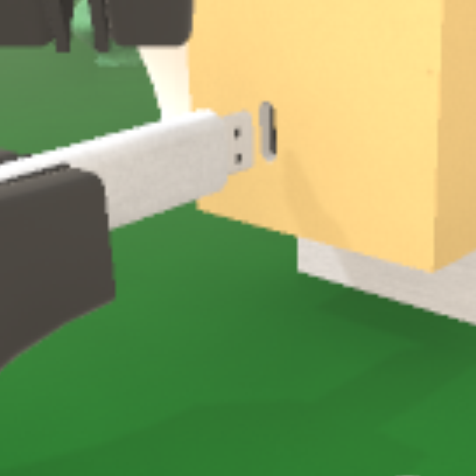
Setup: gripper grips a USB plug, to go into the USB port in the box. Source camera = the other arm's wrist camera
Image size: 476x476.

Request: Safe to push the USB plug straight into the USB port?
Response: Yes. It's lined up and straight, so push it straight in.

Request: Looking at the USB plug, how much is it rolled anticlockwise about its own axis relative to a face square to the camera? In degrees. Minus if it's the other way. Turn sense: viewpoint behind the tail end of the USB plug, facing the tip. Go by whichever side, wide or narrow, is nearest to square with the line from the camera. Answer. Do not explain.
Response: -20
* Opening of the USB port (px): (267, 132)
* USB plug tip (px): (248, 139)
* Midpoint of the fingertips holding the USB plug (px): (57, 221)
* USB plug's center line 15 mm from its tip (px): (169, 163)
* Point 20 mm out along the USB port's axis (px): (164, 164)
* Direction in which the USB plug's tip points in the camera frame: [0.71, -0.32, 0.63]
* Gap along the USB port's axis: 4 mm
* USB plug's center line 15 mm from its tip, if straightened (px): (169, 163)
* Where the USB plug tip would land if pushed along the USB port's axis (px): (267, 133)
